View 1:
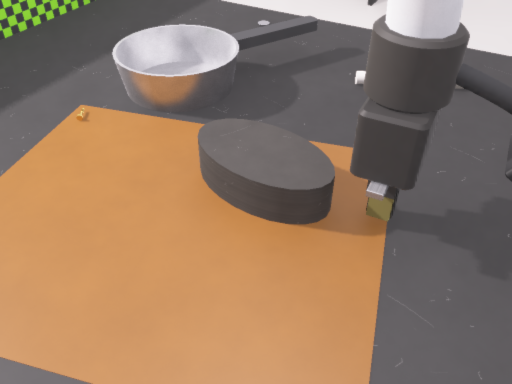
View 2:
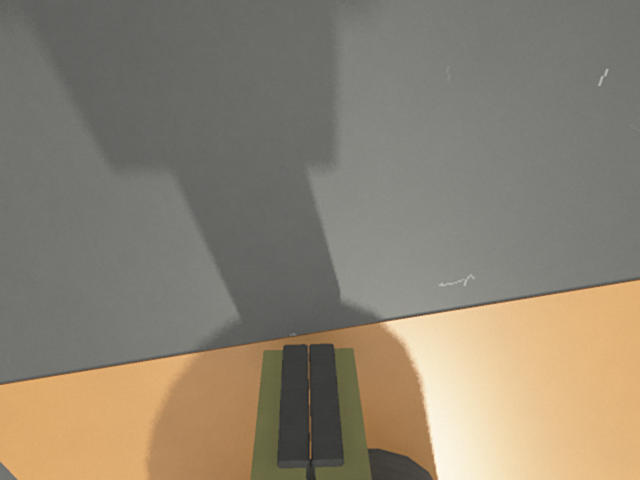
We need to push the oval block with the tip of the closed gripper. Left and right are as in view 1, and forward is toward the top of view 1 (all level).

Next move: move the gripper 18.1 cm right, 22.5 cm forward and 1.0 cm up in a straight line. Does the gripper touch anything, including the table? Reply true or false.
false
